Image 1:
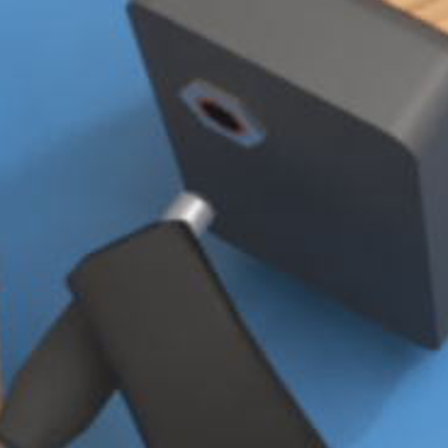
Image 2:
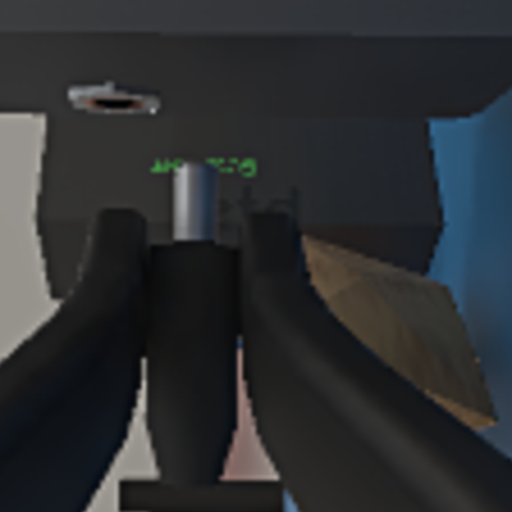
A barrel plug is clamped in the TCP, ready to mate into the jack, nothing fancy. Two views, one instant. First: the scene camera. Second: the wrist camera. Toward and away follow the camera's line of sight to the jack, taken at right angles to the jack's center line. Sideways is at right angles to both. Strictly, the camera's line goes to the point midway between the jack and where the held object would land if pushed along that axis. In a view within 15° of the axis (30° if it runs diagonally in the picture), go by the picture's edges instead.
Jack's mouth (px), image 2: (115, 103)
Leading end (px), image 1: (200, 201)
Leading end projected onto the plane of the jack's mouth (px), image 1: (234, 154)
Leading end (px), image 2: (196, 163)
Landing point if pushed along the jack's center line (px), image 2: (197, 103)
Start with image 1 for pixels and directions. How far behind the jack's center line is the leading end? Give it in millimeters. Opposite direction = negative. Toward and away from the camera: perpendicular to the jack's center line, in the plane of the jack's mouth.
9.8
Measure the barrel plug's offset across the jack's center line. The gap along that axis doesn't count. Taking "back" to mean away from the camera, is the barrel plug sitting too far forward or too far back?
too far back
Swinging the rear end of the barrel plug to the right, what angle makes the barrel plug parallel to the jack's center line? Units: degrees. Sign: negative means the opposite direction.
1
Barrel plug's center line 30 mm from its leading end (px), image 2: (191, 400)
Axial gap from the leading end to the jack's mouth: 7.9 mm
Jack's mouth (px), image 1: (221, 116)
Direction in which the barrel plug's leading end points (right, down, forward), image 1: [0.48, -0.76, 0.43]
